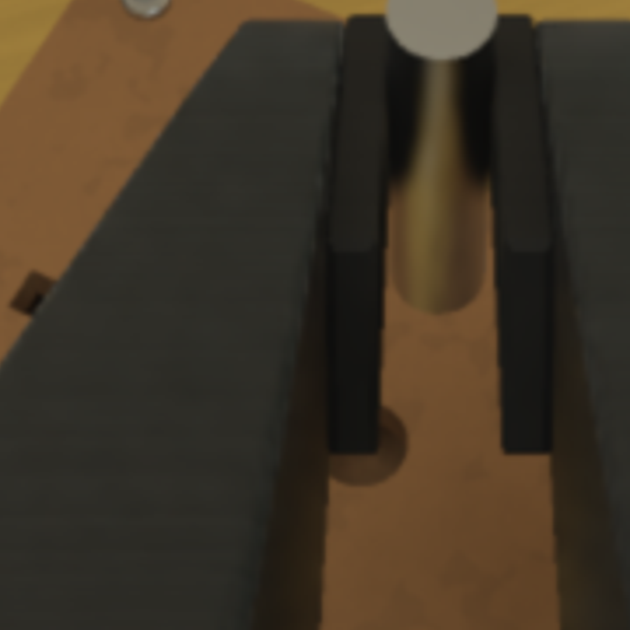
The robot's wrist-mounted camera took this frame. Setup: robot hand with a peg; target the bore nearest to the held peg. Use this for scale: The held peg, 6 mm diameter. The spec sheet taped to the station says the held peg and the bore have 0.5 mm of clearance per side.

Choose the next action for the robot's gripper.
Shift the peg 5.5 mm left and 3.5 mm farther from the camera. Then guide it straight in.
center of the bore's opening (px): (361, 443)
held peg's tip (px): (438, 271)
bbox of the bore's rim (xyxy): [314, 400, 408, 487]
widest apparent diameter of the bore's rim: 94 px
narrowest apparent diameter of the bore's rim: 86 px
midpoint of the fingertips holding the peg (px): (440, 104)
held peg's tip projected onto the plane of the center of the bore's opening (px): (438, 485)
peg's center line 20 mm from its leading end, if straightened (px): (438, 105)
